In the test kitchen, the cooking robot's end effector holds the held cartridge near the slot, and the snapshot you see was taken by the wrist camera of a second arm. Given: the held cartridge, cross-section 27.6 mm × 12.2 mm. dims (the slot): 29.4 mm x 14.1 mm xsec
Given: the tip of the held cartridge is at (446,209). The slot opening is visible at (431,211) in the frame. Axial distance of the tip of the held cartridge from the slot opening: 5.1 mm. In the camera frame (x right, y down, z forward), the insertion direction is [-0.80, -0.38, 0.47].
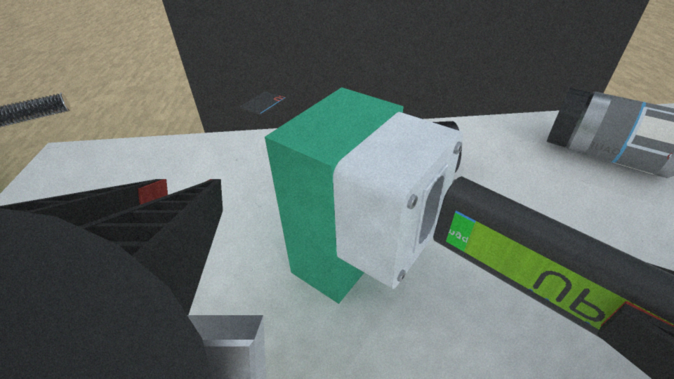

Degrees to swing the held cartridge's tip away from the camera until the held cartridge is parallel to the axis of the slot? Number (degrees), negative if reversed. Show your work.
If it were straight, the held cartridge would be seen about 79° from end-on
It's seen about 77° from end-on
Its back end leans 79 - 77 = 2° towards the camera, so its tip points away from the camera
=> -2
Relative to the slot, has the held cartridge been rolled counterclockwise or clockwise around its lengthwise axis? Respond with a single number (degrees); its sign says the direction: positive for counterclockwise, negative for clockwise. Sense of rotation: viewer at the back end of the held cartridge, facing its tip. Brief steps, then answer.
Across its tip, its midline runs from (438,218) to (453,200)
Matched to the slot, that would run from (438,218) to (453,200)
So it's rolled about 0°
=> 0
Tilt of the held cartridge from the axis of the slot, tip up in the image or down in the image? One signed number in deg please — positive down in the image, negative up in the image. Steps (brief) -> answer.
Tip at (446,209)
50 mm back along its center line: (607,294)
If it were straight, that would be at (613,281)
The difference has a component of 14.5 px down in the image
At about 3.57 px/mm, that's 14.5 / 3.57 = 4.1 mm
Its back end leans asin(4.1 / 50) = 5° that way, so its tip points up in the image
=> -5
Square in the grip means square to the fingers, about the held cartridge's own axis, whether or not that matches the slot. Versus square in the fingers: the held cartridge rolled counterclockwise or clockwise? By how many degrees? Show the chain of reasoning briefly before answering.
Across its tip, its midline runs from (438,218) to (453,200)
Square in the fingers, that would run from (438,218) to (453,200)
So it's rolled about 0°
=> 0 degrees
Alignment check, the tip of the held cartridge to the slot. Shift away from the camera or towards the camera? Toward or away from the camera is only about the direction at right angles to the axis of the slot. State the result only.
away
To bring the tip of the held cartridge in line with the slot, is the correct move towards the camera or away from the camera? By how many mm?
away, 2.9 mm
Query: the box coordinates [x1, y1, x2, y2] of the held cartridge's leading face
[433, 177, 460, 237]
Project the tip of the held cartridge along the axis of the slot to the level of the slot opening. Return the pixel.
(432,203)
